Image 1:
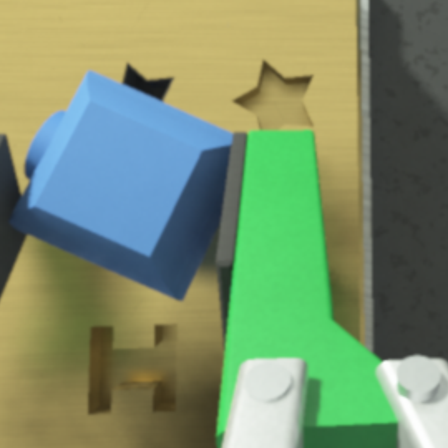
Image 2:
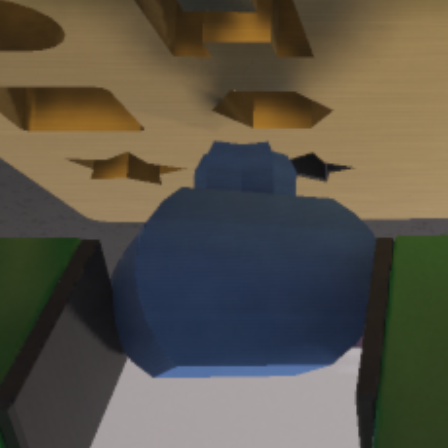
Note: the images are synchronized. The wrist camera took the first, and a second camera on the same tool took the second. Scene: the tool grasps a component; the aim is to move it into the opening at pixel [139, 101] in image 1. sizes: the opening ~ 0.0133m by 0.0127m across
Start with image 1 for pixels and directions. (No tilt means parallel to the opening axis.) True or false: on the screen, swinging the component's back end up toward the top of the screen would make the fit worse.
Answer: True

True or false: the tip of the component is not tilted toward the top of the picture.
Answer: True

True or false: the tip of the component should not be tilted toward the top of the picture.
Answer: False

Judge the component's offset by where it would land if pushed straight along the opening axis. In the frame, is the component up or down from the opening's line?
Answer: It's down from the line in the frame.

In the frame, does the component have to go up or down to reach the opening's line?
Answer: It has to go up in the frame.

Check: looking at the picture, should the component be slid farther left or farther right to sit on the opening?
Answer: Farther left

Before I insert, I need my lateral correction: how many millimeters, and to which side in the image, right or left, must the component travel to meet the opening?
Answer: 5 mm, left

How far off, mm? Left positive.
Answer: -5 mm

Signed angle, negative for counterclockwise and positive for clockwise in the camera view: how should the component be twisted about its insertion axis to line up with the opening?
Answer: -25°

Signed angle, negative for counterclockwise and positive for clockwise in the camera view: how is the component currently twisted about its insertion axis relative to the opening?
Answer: 25°
